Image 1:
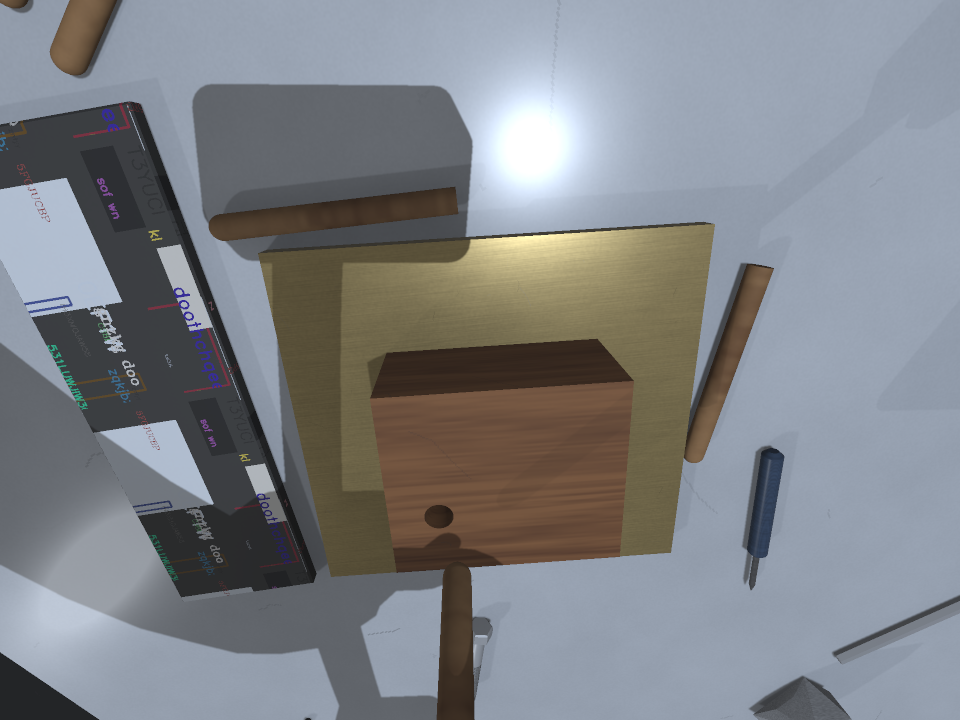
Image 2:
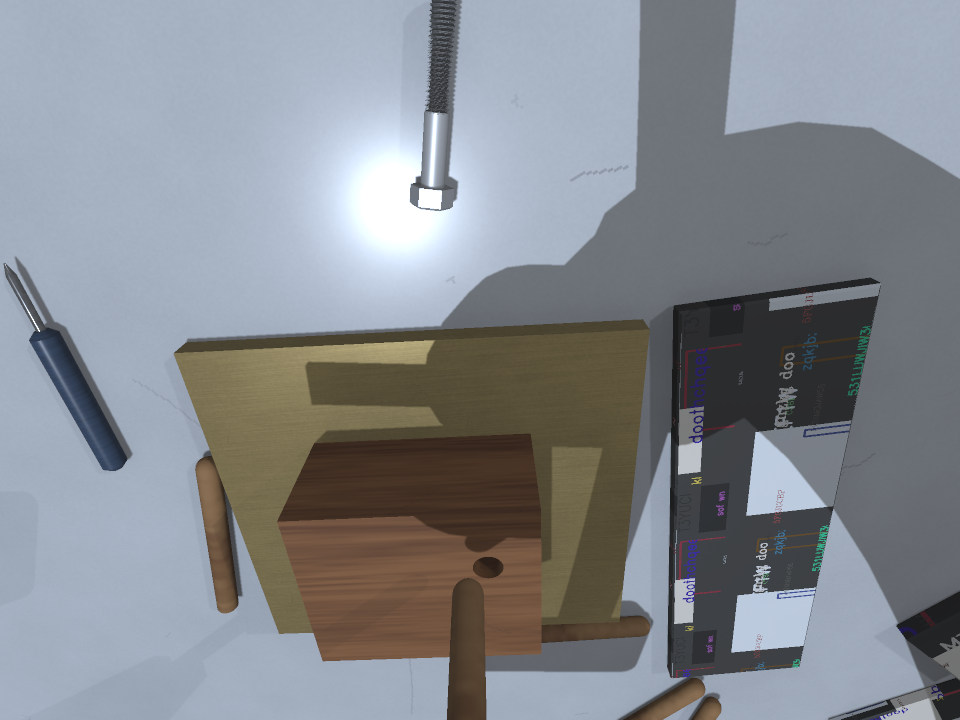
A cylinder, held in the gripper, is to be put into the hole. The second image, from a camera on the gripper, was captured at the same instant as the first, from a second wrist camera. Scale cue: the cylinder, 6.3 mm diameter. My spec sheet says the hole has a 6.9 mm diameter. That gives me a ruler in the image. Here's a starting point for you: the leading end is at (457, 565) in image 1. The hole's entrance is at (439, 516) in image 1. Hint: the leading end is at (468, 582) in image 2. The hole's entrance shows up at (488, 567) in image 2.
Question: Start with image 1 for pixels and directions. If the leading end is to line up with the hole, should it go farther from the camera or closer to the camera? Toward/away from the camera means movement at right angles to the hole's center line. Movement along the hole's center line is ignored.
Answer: closer
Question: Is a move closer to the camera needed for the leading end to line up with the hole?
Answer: yes
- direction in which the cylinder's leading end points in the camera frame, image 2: [-0.02, -0.43, 0.90]
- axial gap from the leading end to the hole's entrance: 9.1 mm
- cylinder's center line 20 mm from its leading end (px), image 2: (467, 678)
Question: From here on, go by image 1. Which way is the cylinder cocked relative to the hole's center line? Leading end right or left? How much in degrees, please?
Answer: right, 1.0 degrees
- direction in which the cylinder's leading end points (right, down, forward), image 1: [-0.02, -0.43, 0.90]
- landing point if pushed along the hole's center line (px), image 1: (456, 537)
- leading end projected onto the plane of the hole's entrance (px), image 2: (469, 547)
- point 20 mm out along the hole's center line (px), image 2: (488, 653)
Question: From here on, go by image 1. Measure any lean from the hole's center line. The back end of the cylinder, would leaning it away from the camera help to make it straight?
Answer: No
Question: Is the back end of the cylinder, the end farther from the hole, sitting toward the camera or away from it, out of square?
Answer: Away from it
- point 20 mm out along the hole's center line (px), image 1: (436, 584)
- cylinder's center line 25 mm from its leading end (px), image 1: (456, 680)
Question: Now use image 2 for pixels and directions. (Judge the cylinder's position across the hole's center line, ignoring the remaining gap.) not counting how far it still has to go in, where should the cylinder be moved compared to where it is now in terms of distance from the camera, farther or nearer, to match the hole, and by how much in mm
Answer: farther, 6.2 mm
